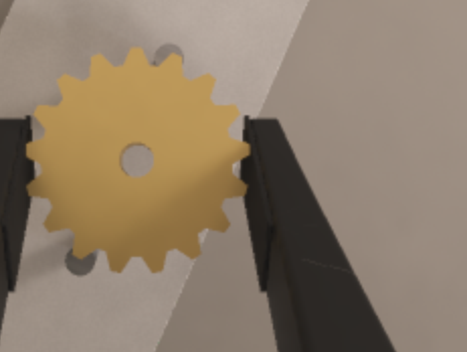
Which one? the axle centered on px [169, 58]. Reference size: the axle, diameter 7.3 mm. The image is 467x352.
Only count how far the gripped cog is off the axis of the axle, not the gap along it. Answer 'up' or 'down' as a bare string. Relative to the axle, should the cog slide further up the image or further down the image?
up
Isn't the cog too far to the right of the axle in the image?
No
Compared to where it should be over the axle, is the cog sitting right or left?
left
